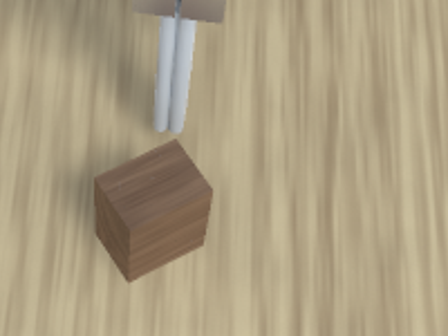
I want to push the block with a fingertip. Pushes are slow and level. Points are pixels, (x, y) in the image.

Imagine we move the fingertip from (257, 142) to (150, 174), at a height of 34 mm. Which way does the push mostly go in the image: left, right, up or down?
left

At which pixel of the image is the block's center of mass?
(151, 212)

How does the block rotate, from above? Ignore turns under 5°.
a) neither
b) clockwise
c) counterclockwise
c
